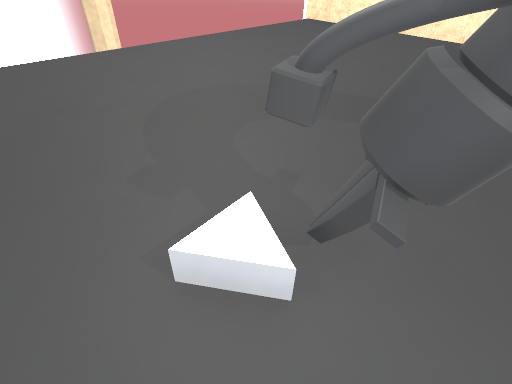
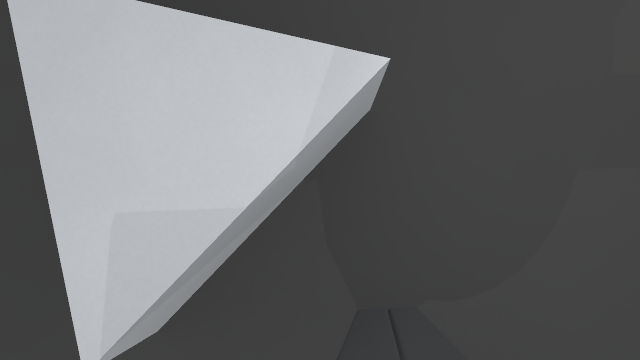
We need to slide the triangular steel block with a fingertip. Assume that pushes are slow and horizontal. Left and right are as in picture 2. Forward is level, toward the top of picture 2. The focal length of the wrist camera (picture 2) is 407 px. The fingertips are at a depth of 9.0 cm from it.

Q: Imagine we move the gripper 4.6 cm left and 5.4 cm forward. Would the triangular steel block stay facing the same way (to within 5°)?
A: No
